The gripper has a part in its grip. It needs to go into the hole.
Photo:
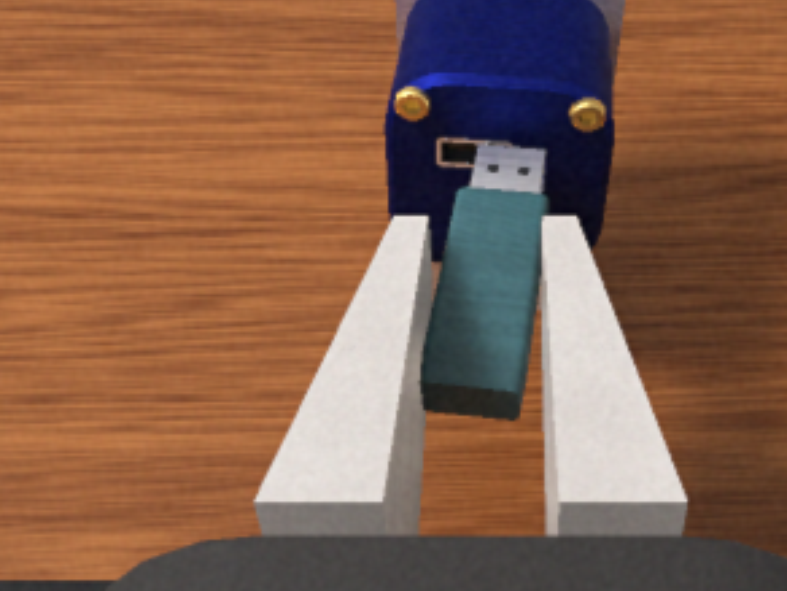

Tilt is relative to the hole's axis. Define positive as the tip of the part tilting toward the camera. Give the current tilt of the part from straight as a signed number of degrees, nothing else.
7
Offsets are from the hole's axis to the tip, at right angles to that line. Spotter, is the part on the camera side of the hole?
Yes
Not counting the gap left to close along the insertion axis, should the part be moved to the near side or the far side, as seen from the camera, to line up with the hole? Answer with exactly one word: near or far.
far
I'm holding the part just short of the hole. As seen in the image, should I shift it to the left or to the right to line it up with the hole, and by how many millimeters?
To the left, 6.8 mm
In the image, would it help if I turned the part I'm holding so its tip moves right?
No
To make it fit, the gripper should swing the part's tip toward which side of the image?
Left
